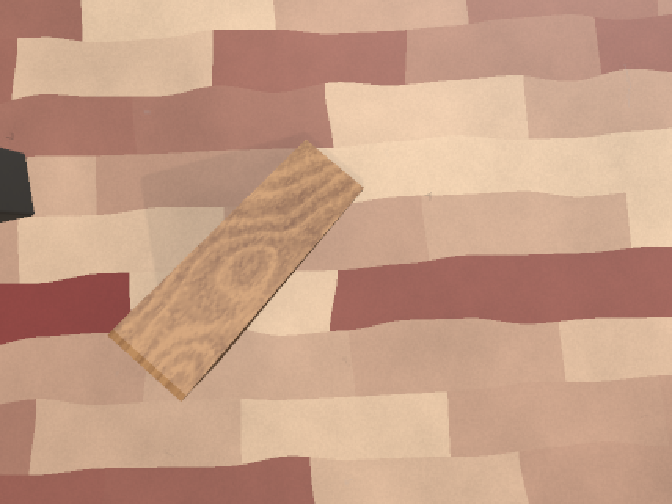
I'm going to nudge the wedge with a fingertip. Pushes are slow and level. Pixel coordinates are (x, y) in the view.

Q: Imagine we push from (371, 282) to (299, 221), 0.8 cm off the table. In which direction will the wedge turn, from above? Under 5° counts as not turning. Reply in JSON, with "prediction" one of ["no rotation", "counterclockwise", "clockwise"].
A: {"prediction": "counterclockwise"}
